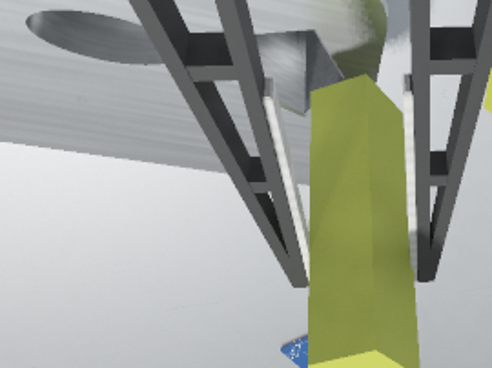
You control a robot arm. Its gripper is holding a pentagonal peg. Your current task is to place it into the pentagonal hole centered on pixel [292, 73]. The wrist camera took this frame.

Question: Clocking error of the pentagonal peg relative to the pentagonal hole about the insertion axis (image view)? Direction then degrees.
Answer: CCW 14 deg
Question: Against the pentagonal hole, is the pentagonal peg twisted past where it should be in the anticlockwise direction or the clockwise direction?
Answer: anticlockwise
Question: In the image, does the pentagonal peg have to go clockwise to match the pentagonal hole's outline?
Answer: Yes.
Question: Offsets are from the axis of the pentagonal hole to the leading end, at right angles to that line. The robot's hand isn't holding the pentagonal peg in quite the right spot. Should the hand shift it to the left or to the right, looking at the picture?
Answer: It should shift it to the left.
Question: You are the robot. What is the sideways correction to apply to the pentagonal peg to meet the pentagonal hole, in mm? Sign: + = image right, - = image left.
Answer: -12.0 mm
